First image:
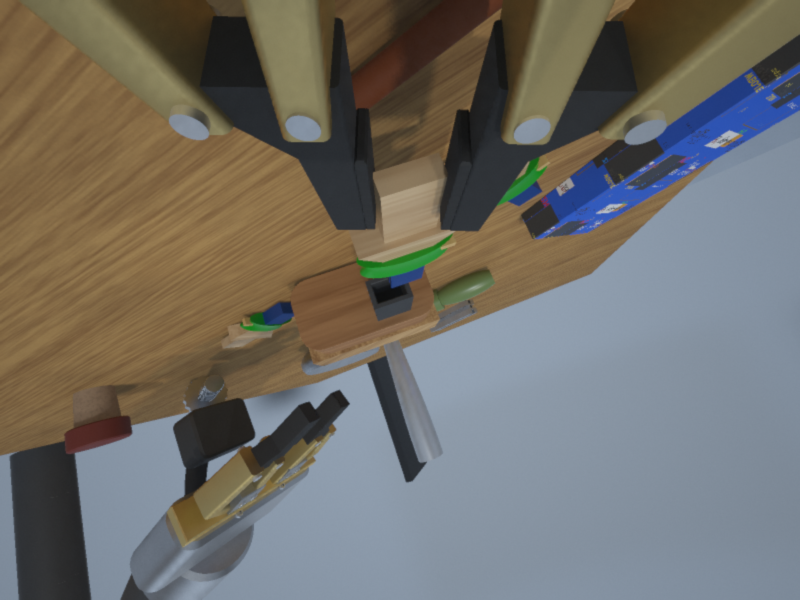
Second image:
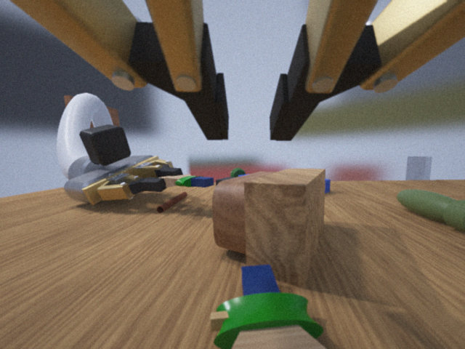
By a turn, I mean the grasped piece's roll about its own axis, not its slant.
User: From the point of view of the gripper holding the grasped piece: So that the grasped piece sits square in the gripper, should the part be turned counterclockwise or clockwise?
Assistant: Clockwise
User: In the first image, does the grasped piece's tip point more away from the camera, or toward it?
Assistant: Away
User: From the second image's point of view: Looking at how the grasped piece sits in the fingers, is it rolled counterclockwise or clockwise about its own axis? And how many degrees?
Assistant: 20.0° clockwise
